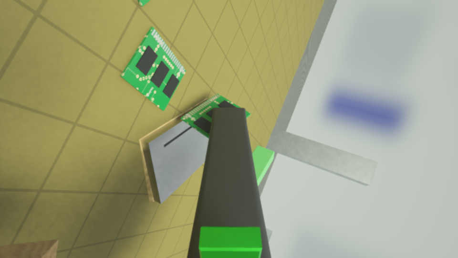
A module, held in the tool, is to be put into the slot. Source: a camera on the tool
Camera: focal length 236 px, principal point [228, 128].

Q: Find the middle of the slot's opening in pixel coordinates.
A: [183, 132]

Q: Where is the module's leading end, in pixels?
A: [200, 105]

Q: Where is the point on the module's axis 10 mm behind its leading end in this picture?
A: [210, 111]

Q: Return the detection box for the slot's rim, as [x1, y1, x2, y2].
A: [163, 119, 200, 147]

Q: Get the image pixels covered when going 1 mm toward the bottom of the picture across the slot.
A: 1.3

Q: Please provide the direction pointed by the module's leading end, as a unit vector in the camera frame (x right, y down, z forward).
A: [-0.79, -0.52, 0.32]

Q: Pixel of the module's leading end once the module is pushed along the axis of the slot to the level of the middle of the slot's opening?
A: [194, 103]

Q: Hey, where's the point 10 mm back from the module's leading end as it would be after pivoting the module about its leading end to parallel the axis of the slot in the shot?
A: [211, 108]

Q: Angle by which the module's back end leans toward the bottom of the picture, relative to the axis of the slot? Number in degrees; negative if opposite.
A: 16

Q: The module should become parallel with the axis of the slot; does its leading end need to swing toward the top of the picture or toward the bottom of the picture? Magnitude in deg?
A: down, 16°

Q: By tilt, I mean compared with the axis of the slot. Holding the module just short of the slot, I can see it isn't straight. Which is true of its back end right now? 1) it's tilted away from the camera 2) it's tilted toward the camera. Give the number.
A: 1

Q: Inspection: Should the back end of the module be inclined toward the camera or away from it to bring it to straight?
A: The back end should be inclined 6° toward the camera.

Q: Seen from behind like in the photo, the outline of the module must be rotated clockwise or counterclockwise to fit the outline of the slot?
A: clockwise
